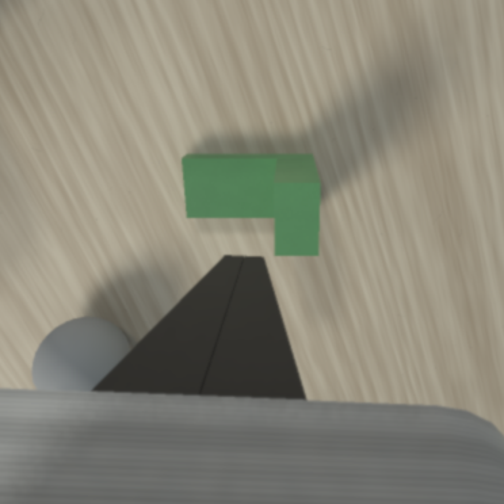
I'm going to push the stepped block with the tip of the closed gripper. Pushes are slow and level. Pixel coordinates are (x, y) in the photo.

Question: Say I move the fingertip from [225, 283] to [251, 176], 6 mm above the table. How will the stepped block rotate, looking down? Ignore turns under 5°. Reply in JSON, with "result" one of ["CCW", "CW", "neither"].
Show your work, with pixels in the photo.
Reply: In the photo, it goes mostly up.
The center of mass is at [272, 194]. Projected to the push's height, it's at [274, 185].
The push's line passes left of the center of mass.
Pushing up, left of the center of mass, turns it clockwise.
Answer: {"result": "CW"}
